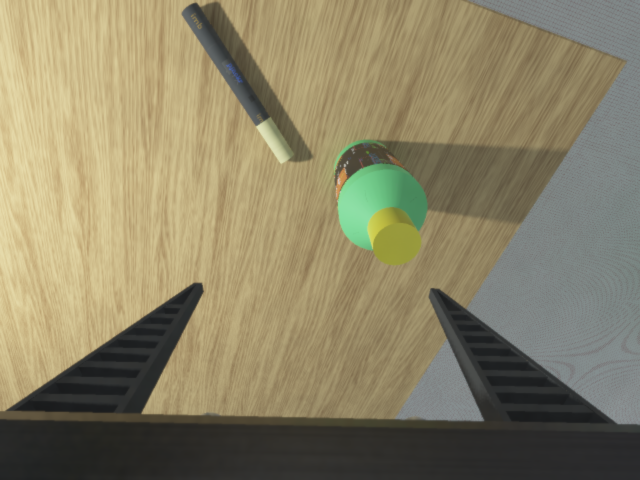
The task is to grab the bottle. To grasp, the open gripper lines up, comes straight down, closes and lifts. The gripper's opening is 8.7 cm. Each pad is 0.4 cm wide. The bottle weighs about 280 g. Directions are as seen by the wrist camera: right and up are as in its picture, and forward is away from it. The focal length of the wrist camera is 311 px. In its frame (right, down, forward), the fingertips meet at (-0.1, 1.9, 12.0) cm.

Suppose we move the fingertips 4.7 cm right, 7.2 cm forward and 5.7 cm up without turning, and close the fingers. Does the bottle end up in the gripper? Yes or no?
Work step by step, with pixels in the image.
Open fingertips: (322, 176) and (463, 180)
Their height above the table: 12.9 cm
Way in: clear.
Between the pads: nothing. They close 1.3 cm to the side of it.
Answer: No
